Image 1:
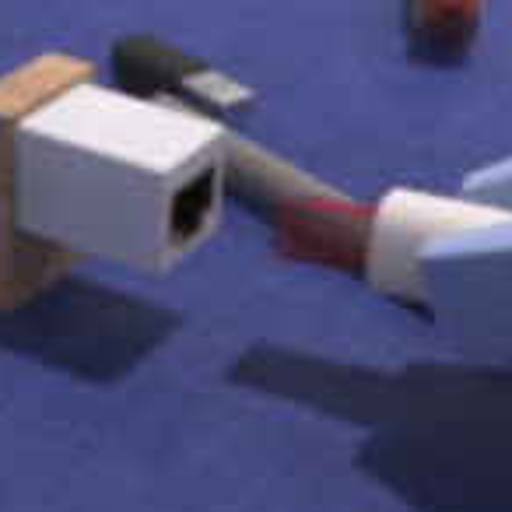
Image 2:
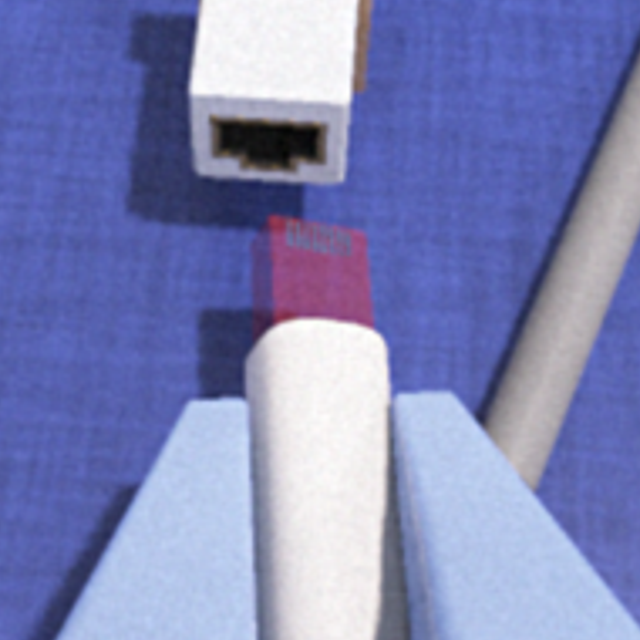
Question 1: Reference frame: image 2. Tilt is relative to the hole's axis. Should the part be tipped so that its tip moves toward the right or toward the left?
Its tip should move toward the right.
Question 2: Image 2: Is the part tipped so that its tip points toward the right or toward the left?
Its tip points toward the left.
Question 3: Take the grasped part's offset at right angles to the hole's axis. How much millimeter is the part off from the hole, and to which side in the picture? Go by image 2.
6 mm to the right
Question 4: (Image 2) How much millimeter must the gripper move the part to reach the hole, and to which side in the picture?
6 mm to the left
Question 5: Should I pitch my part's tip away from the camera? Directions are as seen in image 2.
No.
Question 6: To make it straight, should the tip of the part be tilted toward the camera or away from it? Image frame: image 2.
The tip should be tilted 2° toward the camera.
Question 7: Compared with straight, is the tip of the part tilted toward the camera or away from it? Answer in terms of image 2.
The tip is tilted 2° away from the camera.
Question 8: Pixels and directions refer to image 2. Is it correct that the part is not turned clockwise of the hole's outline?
No
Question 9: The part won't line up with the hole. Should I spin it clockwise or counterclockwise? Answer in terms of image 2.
Spin it 20° counterclockwise.
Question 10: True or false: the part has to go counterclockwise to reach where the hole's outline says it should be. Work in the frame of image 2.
True.
